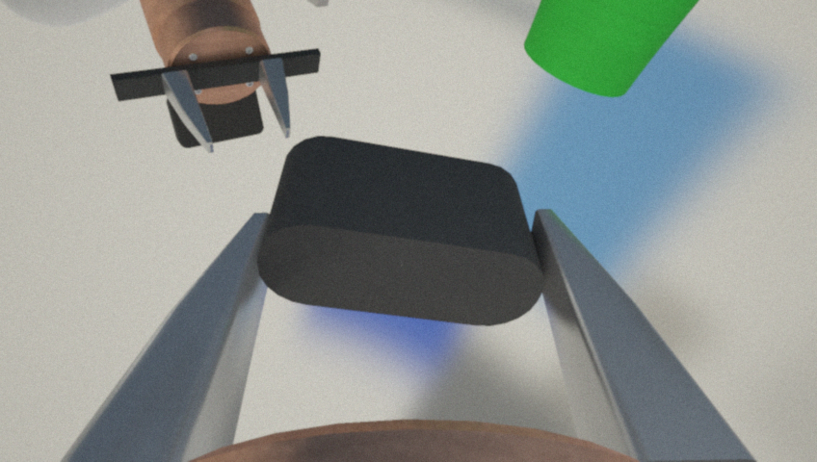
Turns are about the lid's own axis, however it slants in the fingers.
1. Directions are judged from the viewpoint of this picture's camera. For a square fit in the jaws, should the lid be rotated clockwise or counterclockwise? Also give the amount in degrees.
counterclockwise, 12°

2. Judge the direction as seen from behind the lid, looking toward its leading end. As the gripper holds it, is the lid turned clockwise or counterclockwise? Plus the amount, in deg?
clockwise, 12°
